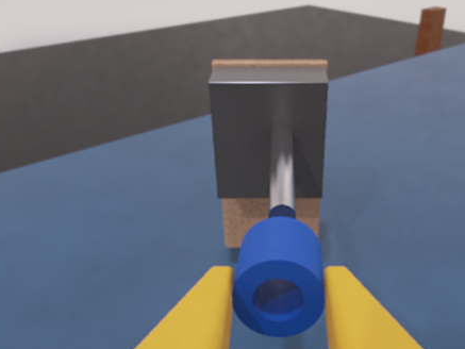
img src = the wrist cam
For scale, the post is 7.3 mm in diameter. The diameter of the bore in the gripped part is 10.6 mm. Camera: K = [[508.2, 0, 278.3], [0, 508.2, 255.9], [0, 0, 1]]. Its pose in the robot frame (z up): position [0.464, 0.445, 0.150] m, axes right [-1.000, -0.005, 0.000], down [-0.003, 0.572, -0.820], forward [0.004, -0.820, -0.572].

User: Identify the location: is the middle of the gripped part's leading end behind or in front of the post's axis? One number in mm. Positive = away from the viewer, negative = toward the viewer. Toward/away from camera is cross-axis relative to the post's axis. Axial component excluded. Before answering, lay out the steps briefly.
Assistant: Leading end at (280,252), post at (282,216)
Gap along the axis ≈ 15.5 mm
Pushed straight on, it lands at (280,219)
Its miss has a component of 2.6 px away from the viewer
Scale that way ≈ 3.29 px/mm
Offset = 2.6 / 3.29 = 0.8 mm
Final answer: 0.8
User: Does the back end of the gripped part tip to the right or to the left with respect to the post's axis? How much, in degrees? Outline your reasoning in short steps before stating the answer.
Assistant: Leading end at (280,252)
10 mm back along its center line: (279,274)
If it were straight, that would be at (280,278)
The difference has a component of 1.1 px to the left
At about 4.52 px/mm, that's 1.1 / 4.52 = 0.2 mm
Its back end leans asin(0.2 / 10) = 1° that way, so its leading end points to the right
Final answer: 1° left
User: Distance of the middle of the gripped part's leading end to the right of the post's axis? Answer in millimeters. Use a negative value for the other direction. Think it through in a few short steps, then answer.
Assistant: Leading end at (280,252), post at (282,216)
Gap along the axis ≈ 15.5 mm
Pushed straight on, it lands at (280,219)
Its miss has a component of 1.2 px to the left
Scale that way ≈ 3.81 px/mm
Offset = 1.2 / 3.81 = 0.3 mm
Final answer: -0.3
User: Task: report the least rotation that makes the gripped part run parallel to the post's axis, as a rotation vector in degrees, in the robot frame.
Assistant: [-5, 0, 1]
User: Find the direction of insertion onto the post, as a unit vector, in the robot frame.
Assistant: [0.00, -1.00, 0.00]
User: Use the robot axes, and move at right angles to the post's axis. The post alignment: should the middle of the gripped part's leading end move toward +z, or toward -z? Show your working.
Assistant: Move to the right ≈ 0.3 mm, along [-1.00, 0.00, 0.00]
Move away from the viewer ≈ -0.8 mm, along [0.00, 0.00, -1.00]
z: 0.3 × 0.0 + -0.8 × -1.0 = 0.8 mm
Final answer: +z
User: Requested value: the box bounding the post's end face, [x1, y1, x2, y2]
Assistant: [268, 204, 295, 228]
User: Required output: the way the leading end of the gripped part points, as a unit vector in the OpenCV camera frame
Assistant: [0.03, -0.50, 0.87]
